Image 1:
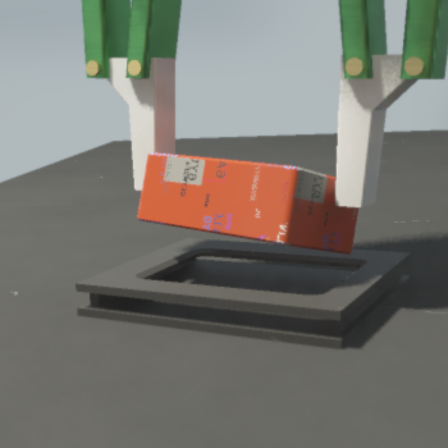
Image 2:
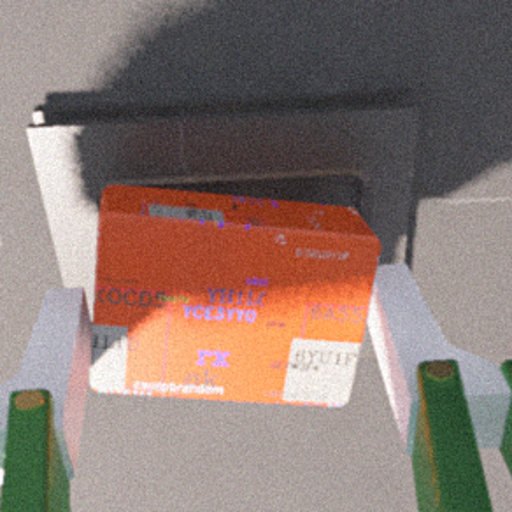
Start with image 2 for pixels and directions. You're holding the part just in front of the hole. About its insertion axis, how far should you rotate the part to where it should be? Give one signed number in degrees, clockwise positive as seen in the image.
-11°
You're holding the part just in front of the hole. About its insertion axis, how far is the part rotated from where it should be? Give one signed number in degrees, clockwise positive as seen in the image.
+11°
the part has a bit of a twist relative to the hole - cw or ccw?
cw
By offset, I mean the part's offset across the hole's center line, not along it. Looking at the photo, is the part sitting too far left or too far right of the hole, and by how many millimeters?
Too far left, 3.1 mm
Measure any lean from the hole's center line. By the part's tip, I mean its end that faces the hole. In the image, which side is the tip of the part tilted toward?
Left
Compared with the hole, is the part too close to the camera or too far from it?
Too close
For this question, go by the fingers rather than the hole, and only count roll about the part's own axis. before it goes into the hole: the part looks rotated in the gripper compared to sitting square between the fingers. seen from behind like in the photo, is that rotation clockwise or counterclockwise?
clockwise
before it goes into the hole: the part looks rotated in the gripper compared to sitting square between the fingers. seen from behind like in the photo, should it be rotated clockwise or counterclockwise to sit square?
counterclockwise
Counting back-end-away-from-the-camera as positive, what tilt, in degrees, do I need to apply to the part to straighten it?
15 degrees
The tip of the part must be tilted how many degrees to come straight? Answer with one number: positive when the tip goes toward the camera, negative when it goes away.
+15°
